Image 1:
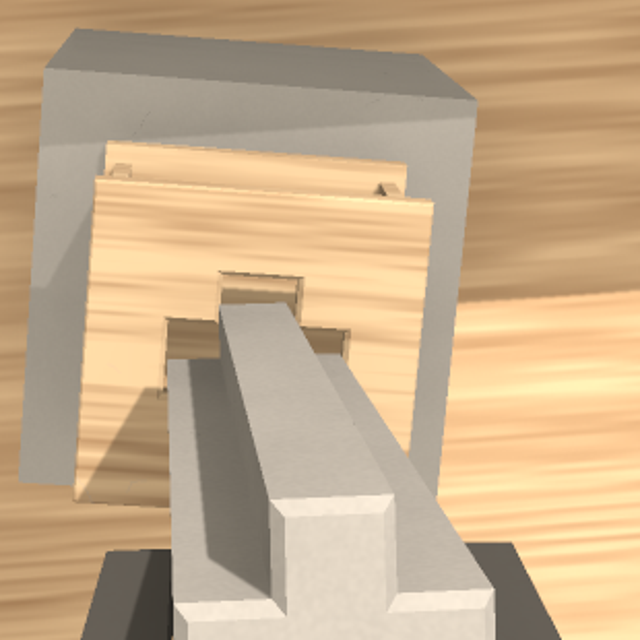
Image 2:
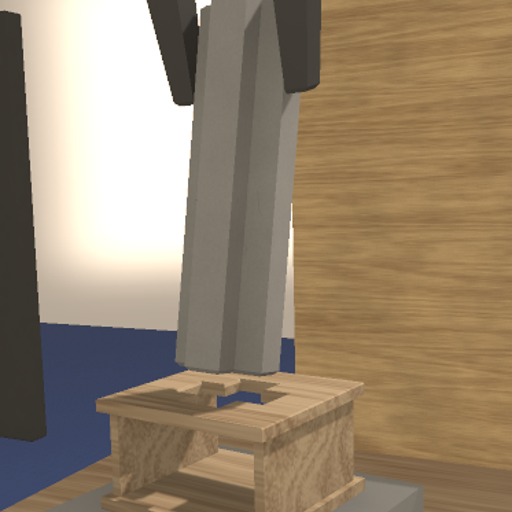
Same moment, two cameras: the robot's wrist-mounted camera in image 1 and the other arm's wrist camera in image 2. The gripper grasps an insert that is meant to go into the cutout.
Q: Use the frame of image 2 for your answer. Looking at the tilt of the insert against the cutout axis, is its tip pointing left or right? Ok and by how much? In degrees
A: Left, 6°
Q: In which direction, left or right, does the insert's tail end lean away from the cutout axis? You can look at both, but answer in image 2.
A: Right
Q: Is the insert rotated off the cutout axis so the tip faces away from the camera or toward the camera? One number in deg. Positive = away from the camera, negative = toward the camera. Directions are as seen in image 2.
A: -7
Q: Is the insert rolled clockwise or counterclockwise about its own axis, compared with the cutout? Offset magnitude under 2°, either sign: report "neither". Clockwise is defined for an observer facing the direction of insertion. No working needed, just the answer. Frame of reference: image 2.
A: Counterclockwise
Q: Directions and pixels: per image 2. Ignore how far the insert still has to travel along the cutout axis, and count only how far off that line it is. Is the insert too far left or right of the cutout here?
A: left
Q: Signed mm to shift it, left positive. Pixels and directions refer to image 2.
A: -1.0 mm
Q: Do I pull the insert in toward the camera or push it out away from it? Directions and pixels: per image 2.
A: Push it out away from the camera, 1.2 mm.
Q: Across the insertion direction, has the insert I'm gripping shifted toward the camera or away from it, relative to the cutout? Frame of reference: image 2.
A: It has shifted toward the camera.
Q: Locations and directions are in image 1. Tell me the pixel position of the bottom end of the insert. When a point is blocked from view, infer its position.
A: (253, 389)
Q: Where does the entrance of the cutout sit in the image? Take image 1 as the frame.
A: (253, 364)
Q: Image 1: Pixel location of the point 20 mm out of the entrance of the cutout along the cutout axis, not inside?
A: (258, 411)
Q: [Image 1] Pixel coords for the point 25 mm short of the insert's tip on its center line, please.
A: (265, 428)
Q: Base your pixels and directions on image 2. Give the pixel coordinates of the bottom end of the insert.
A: (226, 370)
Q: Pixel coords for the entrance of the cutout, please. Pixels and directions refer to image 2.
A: (230, 392)
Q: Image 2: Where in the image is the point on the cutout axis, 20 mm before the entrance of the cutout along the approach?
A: (228, 325)
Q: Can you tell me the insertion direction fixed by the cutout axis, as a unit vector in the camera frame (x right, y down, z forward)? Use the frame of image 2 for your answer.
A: [0.04, 0.99, 0.15]
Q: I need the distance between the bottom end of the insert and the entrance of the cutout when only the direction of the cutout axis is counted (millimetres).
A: 6.9 mm
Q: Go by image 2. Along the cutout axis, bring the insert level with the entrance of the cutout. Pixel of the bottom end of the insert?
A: (226, 393)
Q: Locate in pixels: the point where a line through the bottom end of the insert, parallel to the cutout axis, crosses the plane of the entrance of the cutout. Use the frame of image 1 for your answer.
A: (252, 373)
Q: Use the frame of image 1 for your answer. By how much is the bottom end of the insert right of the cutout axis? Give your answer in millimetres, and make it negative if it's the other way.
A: -0.4
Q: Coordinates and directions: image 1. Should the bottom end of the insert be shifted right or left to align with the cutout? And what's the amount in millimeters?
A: Right, 0.4 mm
